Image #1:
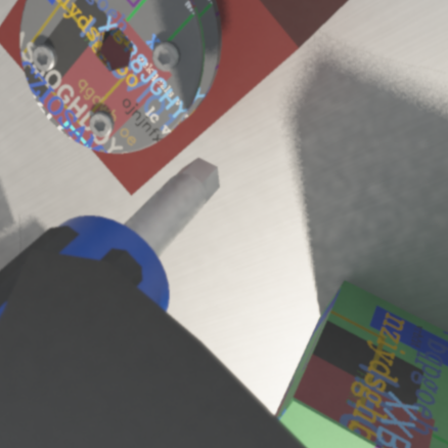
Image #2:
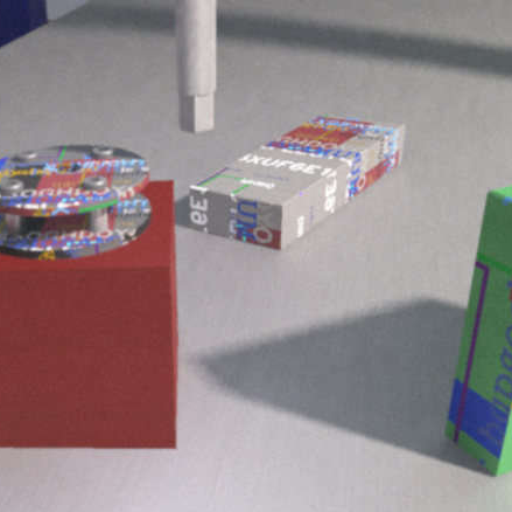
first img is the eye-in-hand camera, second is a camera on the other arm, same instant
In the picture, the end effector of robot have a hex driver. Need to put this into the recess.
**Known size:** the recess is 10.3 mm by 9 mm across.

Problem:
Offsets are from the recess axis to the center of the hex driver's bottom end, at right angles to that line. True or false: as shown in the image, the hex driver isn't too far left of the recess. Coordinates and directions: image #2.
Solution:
True

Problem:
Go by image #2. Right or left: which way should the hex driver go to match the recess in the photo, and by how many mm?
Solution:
Left, 35 mm

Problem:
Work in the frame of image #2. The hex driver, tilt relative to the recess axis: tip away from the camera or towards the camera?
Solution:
away

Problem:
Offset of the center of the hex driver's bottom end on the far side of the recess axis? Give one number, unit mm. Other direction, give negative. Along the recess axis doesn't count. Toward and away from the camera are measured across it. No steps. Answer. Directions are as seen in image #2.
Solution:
-2

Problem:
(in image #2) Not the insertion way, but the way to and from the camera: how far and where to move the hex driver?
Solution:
2 mm farther from the camera
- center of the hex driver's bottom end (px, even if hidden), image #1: [202, 176]
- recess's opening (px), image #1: [114, 49]
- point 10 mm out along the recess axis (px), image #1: [94, 60]
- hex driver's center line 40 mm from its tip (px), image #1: [124, 258]
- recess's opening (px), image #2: [64, 168]
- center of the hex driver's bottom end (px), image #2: [196, 128]
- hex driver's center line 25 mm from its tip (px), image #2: [195, 27]
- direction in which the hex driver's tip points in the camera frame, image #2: [0.09, 0.85, 0.52]
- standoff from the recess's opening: 9 mm
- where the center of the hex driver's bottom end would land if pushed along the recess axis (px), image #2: [197, 161]
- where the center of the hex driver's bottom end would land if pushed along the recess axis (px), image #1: [215, 162]
